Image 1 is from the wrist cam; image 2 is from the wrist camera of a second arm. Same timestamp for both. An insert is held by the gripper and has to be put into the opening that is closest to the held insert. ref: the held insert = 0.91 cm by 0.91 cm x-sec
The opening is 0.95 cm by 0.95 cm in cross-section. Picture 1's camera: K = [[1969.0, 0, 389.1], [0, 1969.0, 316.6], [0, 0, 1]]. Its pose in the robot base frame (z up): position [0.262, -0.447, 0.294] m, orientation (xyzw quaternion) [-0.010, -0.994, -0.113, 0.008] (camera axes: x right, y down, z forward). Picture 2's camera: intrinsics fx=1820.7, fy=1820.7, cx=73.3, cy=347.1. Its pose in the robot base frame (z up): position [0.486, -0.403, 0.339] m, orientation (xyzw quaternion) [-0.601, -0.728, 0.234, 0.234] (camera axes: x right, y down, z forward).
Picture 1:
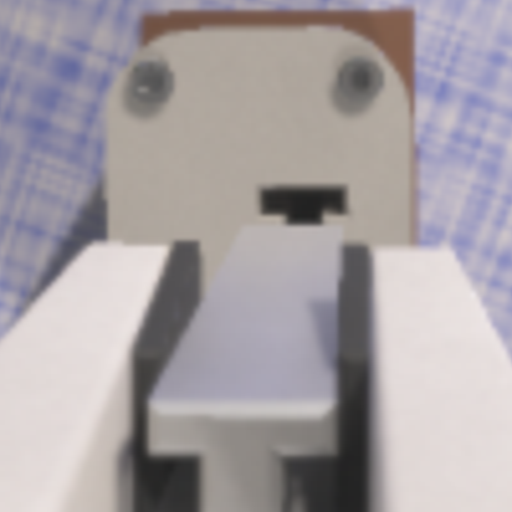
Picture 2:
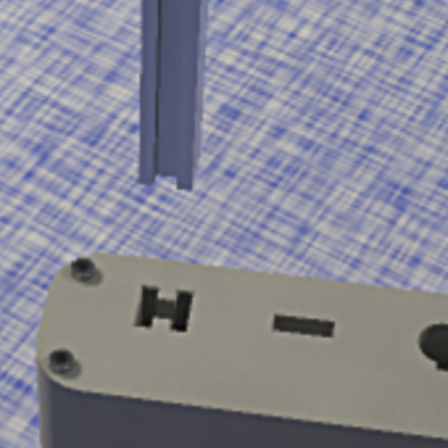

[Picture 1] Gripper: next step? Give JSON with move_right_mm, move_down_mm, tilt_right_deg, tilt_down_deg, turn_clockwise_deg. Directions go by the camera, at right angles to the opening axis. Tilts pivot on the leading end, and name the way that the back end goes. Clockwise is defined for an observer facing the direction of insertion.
{"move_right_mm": 0.0, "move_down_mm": 0.0, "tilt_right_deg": 0, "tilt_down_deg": 0, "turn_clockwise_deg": -2}
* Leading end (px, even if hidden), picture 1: (293, 273)
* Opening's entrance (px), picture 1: (303, 231)
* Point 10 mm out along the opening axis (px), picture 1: (300, 241)
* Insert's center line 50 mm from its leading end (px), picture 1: (270, 368)
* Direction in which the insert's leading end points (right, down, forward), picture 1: [-0.02, -0.15, 0.99]
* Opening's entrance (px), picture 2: (164, 308)
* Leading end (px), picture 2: (169, 171)
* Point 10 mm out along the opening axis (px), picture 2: (165, 272)
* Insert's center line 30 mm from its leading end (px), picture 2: (174, 35)
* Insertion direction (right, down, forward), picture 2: [0.02, 0.63, 0.77]
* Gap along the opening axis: 35.9 mm
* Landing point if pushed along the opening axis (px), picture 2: (164, 308)
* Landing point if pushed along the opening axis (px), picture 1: (303, 231)
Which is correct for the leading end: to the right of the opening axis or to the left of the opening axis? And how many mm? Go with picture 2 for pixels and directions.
0.0 mm
